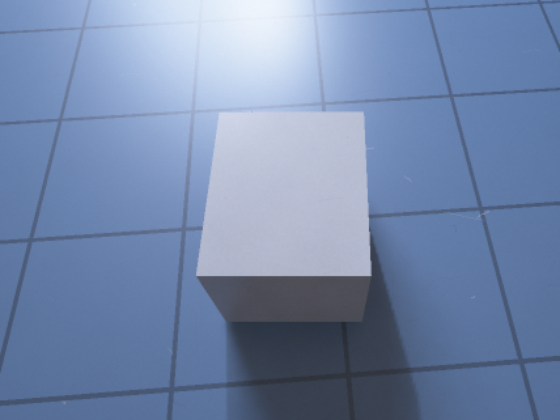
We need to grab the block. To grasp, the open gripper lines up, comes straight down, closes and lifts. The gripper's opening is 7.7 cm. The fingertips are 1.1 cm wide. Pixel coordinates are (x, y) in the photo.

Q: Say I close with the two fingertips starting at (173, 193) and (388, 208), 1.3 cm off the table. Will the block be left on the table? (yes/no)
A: no
